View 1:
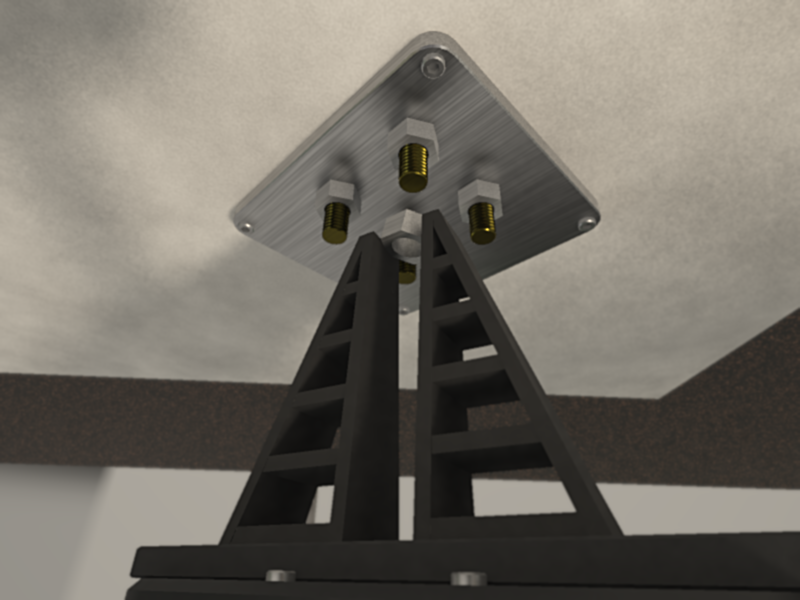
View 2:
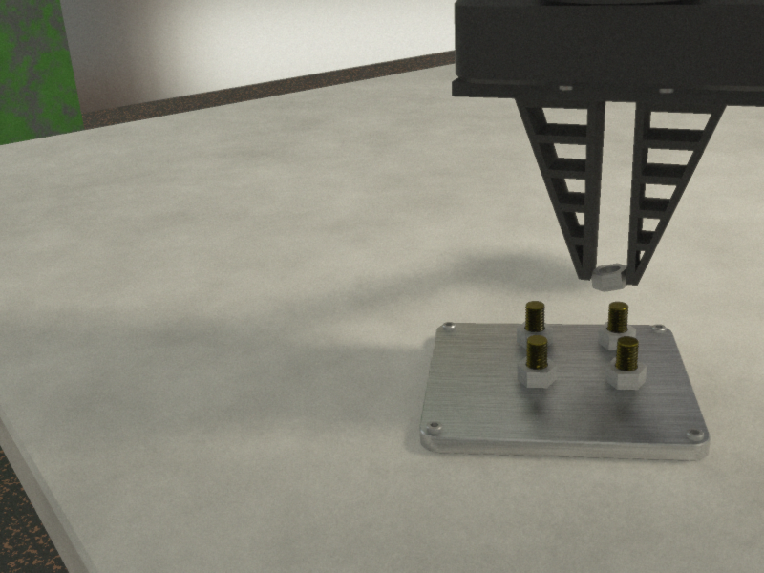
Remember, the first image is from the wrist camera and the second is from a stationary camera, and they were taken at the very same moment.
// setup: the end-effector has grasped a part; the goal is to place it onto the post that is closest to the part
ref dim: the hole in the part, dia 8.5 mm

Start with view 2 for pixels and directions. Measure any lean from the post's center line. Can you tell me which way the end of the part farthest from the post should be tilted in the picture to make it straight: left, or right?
Right

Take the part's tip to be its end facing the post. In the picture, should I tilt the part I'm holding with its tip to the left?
Yes

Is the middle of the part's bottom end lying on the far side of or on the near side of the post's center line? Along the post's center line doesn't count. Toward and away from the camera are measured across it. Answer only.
Near side

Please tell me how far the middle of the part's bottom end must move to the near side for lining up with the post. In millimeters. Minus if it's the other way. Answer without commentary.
-4.5

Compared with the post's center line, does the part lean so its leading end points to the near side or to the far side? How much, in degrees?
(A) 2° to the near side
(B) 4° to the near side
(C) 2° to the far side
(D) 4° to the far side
B
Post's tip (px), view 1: (413, 183)
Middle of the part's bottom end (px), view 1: (413, 226)
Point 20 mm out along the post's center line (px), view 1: (412, 243)
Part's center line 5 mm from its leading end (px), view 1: (409, 242)
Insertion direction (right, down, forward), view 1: [0.02, -0.85, 0.52]
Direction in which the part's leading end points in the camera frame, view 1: [0.22, -0.86, 0.45]
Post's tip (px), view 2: (618, 305)
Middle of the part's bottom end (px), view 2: (611, 285)
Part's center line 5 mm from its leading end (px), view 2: (610, 273)
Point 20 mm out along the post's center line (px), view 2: (621, 258)
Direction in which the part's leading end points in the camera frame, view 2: [0.22, 0.93, 0.28]
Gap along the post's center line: 10.3 mm
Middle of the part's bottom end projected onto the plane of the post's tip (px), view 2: (610, 309)
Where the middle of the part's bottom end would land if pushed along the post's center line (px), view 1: (413, 197)

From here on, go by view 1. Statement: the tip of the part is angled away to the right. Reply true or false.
true
